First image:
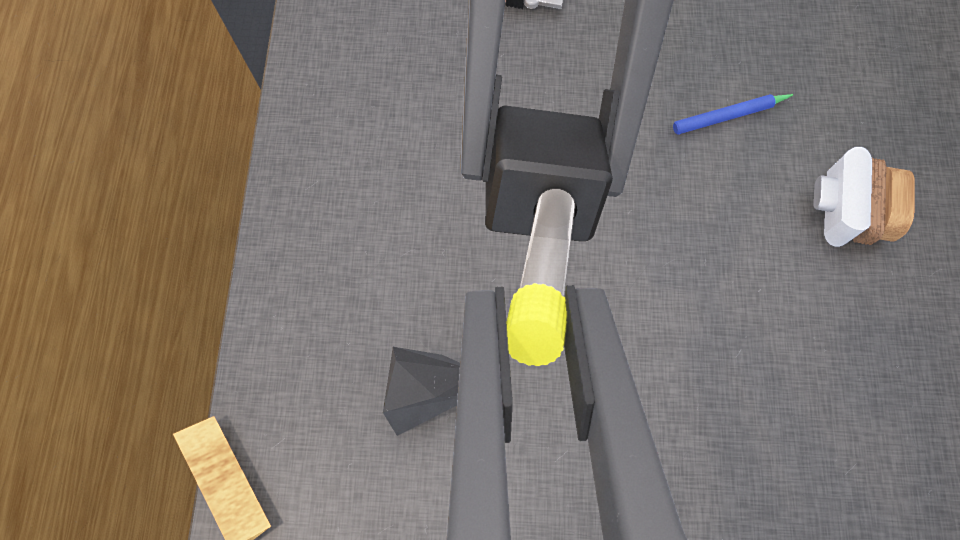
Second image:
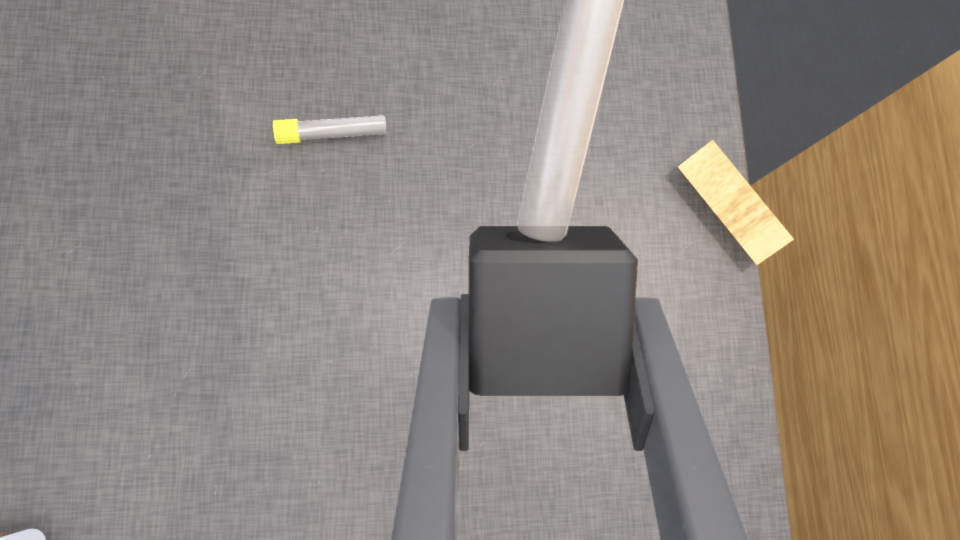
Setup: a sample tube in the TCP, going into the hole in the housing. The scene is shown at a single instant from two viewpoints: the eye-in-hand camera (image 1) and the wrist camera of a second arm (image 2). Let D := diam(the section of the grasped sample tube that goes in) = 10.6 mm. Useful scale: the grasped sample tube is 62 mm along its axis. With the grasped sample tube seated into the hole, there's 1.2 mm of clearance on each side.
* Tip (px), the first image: (556, 203)
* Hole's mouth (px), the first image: (555, 211)
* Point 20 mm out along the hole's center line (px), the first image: (560, 257)
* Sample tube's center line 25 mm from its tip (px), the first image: (548, 250)
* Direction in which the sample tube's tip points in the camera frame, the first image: [0.17, -0.57, 0.80]
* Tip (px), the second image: (540, 232)
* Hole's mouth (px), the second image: (535, 235)
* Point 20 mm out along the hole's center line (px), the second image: (537, 142)
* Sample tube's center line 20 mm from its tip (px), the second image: (562, 139)
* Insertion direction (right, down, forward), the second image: [0.00, 0.96, 0.28]
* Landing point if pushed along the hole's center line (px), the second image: (540, 240)
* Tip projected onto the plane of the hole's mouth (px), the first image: (555, 199)
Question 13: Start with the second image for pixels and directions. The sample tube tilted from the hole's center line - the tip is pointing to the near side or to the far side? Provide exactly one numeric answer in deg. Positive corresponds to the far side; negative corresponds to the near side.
7
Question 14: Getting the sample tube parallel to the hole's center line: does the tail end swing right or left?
Left
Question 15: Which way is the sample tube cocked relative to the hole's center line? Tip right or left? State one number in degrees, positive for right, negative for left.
-11
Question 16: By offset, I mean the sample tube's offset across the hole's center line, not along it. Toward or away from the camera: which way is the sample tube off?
Toward the camera
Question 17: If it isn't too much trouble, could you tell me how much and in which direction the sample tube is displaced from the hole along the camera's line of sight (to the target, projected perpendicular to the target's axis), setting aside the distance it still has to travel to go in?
4.0 mm toward the camera
